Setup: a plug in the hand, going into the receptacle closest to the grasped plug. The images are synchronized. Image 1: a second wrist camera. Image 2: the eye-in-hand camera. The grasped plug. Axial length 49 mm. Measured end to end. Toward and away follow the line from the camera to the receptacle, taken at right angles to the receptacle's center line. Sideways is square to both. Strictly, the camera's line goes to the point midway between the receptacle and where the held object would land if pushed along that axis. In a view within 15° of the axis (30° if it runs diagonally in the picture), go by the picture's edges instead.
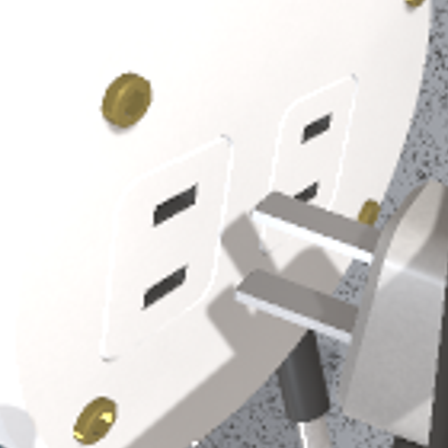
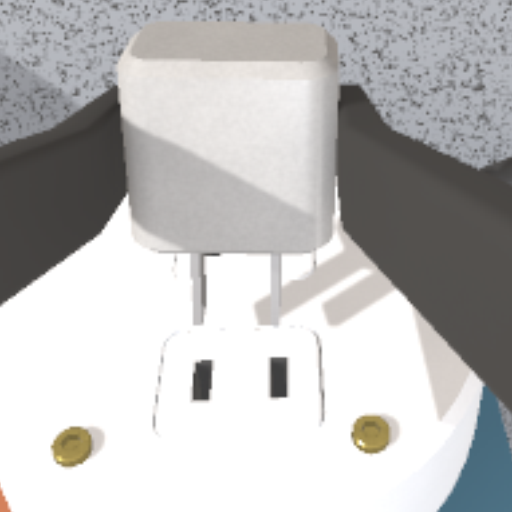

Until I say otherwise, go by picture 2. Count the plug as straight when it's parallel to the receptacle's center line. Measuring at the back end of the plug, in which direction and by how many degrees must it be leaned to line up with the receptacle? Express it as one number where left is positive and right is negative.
+3°
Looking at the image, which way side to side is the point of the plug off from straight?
Left
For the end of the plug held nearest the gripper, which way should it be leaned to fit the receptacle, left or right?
left
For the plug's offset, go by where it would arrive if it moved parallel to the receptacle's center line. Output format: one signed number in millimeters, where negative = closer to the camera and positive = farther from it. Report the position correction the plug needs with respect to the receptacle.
-7.4
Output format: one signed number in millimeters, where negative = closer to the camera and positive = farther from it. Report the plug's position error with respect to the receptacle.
7.4
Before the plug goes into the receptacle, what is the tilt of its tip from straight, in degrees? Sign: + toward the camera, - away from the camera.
+10°
